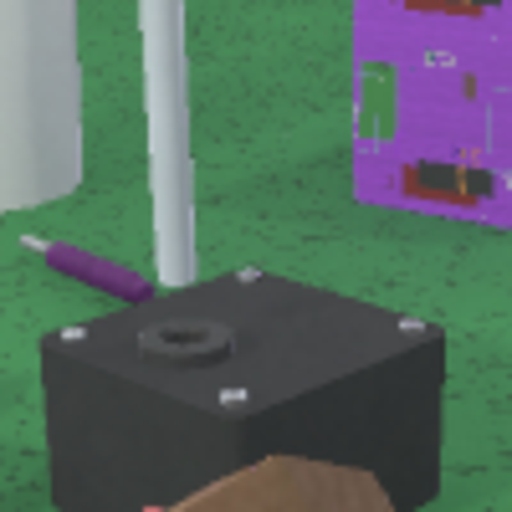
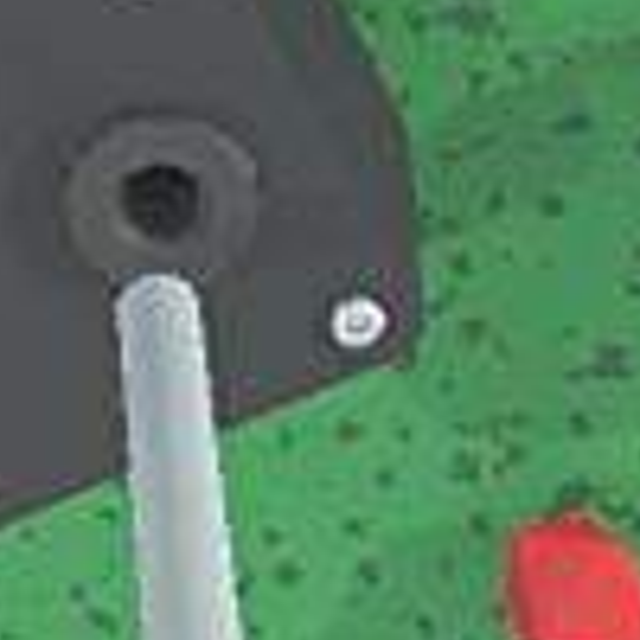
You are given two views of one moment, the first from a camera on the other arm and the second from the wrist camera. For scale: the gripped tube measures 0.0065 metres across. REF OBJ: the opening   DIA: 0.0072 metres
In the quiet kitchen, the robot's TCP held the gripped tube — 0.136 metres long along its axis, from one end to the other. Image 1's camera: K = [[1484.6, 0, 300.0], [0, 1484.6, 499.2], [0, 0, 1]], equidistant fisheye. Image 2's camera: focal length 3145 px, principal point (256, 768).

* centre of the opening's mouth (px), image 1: (185, 334)
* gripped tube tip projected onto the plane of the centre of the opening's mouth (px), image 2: (159, 255)
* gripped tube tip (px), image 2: (158, 311)
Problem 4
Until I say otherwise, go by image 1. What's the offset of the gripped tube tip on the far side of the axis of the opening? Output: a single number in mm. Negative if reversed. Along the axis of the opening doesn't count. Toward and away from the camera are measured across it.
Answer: 4.5
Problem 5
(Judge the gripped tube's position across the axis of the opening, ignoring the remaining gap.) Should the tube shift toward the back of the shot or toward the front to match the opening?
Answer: Toward the front
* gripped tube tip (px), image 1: (177, 277)
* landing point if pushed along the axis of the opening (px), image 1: (179, 325)
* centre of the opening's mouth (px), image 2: (160, 207)
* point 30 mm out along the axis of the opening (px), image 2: (154, 412)
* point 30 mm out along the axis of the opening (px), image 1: (180, 158)
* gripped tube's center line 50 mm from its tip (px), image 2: (189, 618)
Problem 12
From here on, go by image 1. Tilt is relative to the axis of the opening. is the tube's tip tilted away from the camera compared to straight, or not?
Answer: yes
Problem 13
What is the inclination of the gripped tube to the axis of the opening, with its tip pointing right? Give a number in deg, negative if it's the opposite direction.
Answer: 1
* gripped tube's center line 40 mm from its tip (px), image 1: (164, 49)
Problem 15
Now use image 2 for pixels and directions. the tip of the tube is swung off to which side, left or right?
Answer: left
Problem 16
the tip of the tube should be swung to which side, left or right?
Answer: right
